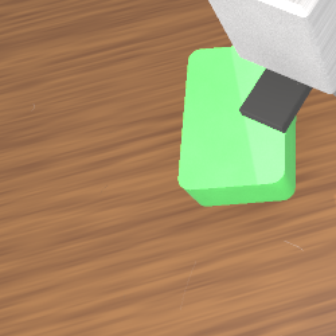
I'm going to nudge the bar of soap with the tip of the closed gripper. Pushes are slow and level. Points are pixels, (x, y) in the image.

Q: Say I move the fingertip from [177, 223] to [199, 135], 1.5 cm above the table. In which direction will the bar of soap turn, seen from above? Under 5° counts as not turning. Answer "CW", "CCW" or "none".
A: CW
